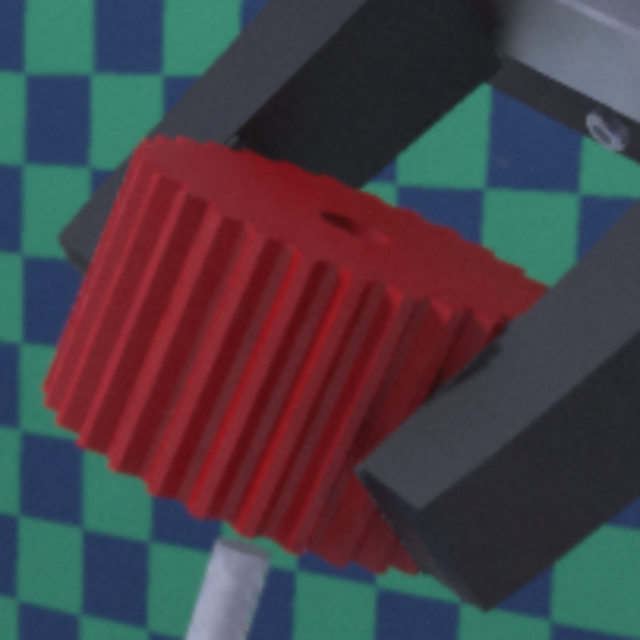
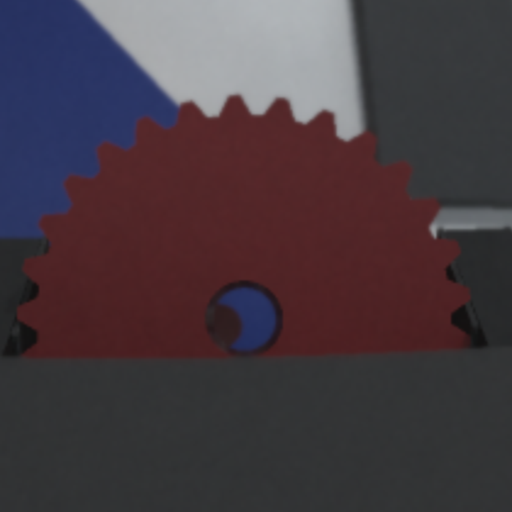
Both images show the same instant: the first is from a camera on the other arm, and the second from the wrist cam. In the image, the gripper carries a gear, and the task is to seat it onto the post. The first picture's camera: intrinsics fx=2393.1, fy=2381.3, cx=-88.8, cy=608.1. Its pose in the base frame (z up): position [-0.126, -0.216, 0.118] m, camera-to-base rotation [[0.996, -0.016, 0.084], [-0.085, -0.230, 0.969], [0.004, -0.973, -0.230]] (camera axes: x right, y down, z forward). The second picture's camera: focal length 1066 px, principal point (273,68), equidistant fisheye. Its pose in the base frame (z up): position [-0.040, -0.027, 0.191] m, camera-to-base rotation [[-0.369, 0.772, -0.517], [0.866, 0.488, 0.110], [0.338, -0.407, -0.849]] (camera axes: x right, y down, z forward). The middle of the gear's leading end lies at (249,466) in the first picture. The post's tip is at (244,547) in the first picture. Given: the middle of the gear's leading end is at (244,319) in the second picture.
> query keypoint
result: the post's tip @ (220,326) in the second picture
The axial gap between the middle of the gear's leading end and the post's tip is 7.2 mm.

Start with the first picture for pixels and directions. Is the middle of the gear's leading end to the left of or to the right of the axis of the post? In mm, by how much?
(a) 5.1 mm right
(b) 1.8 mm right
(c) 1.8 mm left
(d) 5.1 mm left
c
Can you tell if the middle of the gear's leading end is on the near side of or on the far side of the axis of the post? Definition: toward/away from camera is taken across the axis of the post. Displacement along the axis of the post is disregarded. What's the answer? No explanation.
far side
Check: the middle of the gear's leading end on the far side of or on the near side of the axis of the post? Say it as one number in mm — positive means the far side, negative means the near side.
0.9
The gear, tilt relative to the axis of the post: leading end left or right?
left
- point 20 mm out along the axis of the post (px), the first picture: (310,339)
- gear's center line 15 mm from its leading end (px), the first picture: (315,317)
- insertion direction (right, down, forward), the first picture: [-0.25, 0.92, 0.29]
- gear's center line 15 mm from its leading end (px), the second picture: (244,319)
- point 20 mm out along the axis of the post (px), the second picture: (243,324)
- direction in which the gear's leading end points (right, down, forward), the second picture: [-0.03, 0.23, 0.97]
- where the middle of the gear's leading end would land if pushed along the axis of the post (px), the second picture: (235,320)
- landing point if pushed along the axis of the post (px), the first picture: (226,539)
